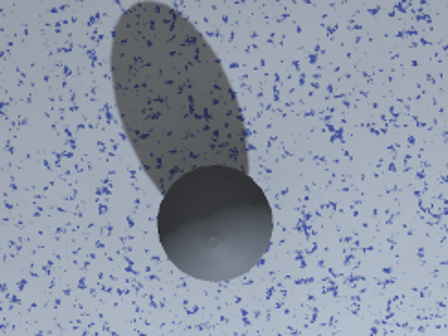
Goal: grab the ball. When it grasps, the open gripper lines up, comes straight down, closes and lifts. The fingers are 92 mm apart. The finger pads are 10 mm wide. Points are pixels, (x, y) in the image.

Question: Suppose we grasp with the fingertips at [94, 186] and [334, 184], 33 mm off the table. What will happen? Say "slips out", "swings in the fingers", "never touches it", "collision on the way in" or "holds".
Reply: slips out
